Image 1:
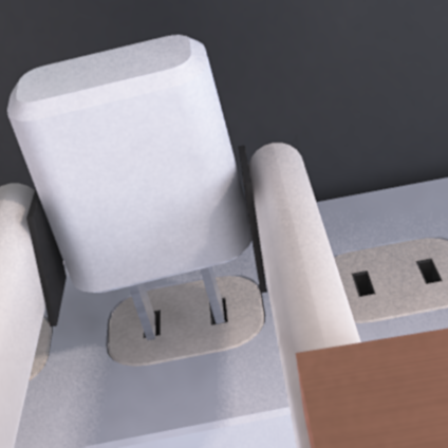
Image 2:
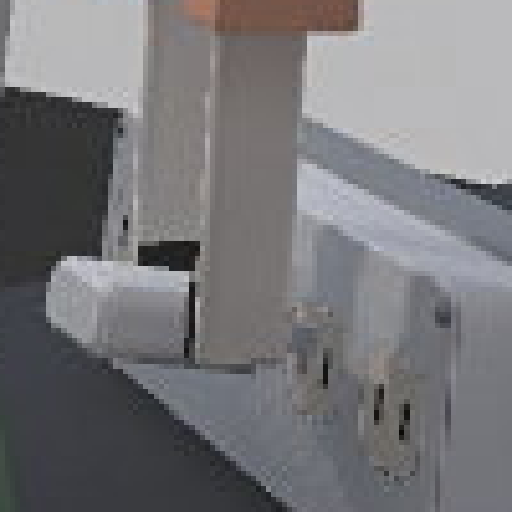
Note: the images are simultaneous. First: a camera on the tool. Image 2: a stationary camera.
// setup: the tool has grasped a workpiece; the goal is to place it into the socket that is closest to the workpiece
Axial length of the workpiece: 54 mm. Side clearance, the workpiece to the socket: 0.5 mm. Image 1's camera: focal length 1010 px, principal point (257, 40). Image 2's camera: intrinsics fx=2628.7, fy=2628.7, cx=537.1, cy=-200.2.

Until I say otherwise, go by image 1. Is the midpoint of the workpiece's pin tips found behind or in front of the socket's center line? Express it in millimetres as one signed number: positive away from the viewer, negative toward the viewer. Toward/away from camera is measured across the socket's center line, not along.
-6
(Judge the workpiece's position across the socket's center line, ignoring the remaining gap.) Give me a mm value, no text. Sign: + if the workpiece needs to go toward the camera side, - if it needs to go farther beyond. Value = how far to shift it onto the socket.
-6
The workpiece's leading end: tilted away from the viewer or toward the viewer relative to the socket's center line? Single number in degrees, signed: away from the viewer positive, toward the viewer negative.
6
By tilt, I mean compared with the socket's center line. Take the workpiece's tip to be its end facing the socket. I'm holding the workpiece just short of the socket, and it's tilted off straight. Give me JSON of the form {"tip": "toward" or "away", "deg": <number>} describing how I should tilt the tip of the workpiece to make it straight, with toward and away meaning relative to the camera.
{"tip": "toward", "deg": 6}
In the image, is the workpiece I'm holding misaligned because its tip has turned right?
Yes
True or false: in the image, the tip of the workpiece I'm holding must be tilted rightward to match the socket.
False
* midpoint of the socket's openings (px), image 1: (185, 317)
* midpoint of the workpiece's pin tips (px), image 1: (185, 321)
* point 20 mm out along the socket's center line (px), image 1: (165, 226)
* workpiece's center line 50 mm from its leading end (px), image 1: (110, 89)
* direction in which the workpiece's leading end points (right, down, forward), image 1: [0.21, 0.87, 0.46]
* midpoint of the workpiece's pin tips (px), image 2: (303, 333)
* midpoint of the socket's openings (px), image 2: (314, 361)
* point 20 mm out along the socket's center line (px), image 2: (227, 360)
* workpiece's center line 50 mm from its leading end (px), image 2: (90, 306)
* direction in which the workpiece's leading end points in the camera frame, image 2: [0.83, 0.22, 0.52]
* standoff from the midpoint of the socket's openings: 3 mm
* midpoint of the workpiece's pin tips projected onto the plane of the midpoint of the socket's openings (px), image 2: (316, 334)
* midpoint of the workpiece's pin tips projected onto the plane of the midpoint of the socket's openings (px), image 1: (188, 335)
